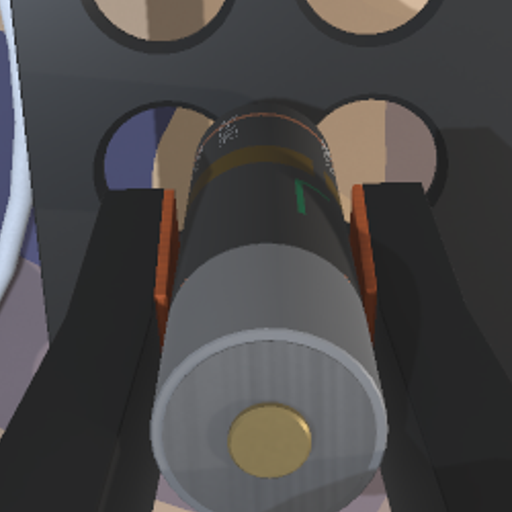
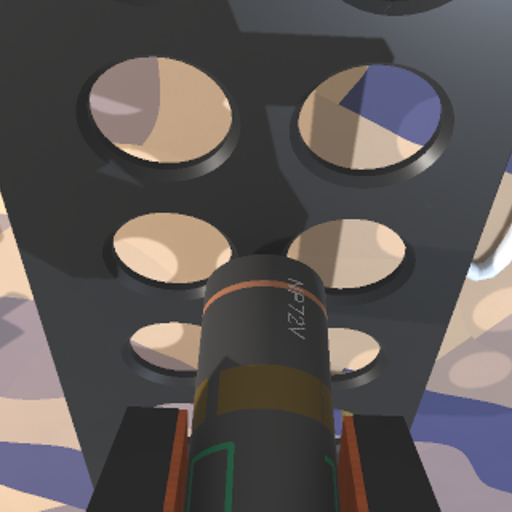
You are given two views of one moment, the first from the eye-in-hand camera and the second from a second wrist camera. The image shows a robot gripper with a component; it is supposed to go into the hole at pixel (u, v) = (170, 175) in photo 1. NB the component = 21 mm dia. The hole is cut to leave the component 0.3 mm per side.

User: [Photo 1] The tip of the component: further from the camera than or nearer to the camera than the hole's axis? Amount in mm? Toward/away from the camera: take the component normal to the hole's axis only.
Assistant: 4.3 mm nearer
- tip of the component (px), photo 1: (262, 168)
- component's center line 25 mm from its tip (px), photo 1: (264, 233)
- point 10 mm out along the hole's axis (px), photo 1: (165, 198)
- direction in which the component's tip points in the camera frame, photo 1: [-0.01, -0.33, 0.94]
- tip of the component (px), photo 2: (265, 291)
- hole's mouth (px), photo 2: (346, 265)
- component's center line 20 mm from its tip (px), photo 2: (263, 399)
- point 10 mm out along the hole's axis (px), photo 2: (351, 313)
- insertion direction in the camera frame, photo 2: [0.02, -0.64, 0.77]
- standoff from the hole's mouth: 4.5 mm
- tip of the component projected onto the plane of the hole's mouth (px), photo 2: (265, 270)
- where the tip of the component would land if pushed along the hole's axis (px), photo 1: (262, 158)

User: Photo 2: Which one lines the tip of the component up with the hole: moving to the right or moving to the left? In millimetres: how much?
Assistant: 14.7 mm right
